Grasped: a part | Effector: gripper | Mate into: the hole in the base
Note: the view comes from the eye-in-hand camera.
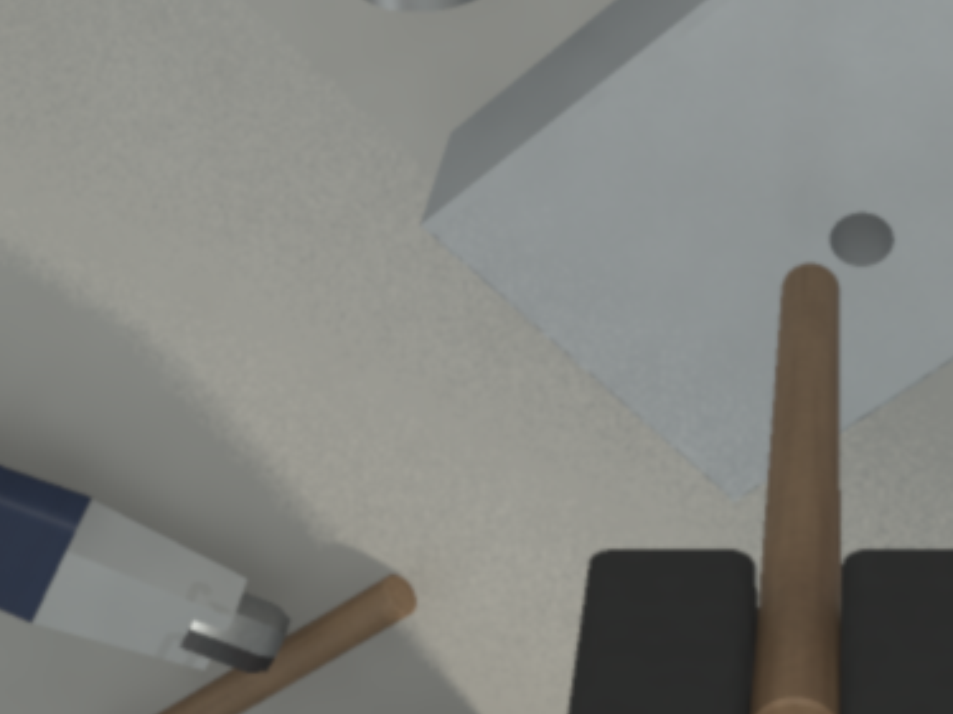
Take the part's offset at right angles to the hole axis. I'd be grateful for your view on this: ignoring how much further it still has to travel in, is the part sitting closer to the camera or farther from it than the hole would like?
farther
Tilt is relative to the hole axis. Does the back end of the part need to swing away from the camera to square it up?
Yes
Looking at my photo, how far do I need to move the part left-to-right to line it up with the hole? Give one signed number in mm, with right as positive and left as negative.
+3.7 mm
